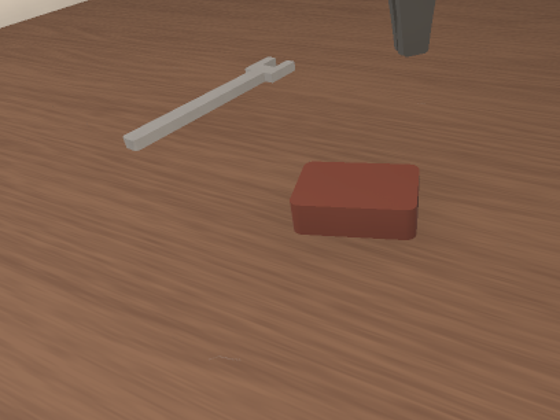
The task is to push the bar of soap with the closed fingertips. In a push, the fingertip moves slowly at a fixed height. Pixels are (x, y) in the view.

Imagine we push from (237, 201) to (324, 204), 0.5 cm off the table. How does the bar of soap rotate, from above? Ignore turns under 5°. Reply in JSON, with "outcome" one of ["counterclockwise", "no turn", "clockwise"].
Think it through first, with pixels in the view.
In the view, it goes mostly right.
The center of mass is at (357, 198). Projected to the push's height, it's at (357, 206).
The push's line passes through the center of mass.
Pushing right, through the center of mass, slides it with almost no turn.
Answer: {"outcome": "no turn"}
